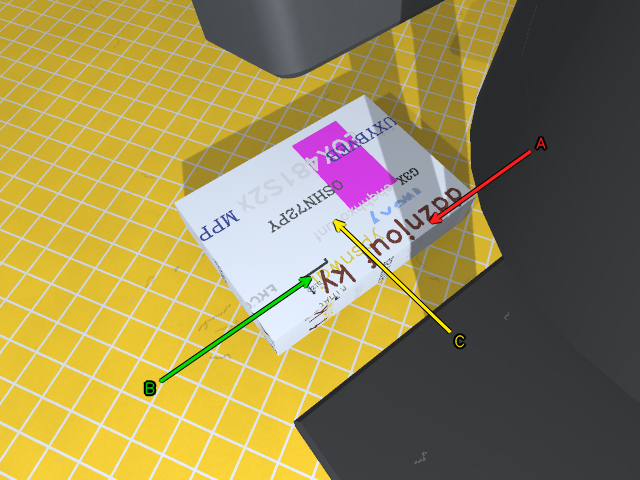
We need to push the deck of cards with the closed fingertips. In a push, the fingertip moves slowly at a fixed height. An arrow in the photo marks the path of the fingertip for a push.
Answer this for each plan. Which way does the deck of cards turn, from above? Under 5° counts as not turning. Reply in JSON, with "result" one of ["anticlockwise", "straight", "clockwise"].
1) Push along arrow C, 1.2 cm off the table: {"result": "straight"}
